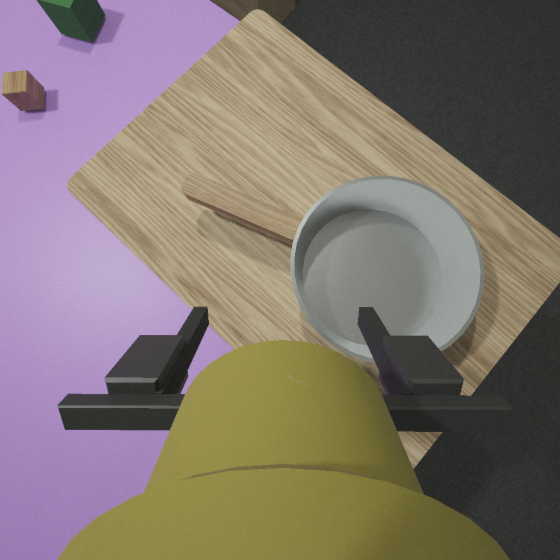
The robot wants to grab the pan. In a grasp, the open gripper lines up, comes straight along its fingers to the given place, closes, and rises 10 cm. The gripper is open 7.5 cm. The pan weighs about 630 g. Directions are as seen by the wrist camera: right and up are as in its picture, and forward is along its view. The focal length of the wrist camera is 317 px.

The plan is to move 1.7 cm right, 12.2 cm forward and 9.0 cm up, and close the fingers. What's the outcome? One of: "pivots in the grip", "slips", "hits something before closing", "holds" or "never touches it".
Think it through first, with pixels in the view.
Open fingertips: (258, 198) and (343, 198)
Their height above the table: 5.1 cm
Way in: clear.
The fingers overlap it by 0.1 cm from their tips.
They meet a corner or a slope.
That's too steep for friction to hold.
Answer: slips

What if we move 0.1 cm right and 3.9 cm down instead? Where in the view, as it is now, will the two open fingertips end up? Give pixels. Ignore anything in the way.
(209, 393) and (359, 394)

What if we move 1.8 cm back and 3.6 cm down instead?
(199, 399) and (368, 400)

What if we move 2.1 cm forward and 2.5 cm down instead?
(216, 354) and (349, 355)

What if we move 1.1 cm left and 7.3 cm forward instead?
(215, 304) and (318, 304)
